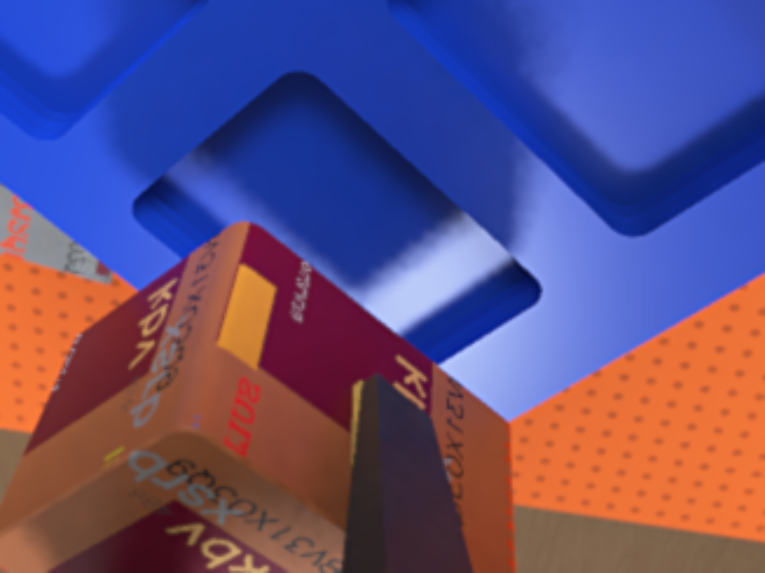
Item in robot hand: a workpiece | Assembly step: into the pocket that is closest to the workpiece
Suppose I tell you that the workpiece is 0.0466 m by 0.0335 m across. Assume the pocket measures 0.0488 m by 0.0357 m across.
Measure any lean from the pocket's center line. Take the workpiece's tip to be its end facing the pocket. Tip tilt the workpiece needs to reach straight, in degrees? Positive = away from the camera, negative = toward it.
+4°

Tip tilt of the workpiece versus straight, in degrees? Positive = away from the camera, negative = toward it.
-4°

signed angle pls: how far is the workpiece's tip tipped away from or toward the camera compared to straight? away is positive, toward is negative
-4°

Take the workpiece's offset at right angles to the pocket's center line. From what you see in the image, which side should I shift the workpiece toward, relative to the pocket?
The right

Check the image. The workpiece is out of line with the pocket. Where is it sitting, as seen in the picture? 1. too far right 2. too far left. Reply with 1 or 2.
2

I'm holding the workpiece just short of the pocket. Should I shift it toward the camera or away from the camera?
I should shift it toward the camera.

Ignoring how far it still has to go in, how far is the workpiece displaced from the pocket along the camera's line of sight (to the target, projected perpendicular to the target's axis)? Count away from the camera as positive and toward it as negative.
+7.3 mm
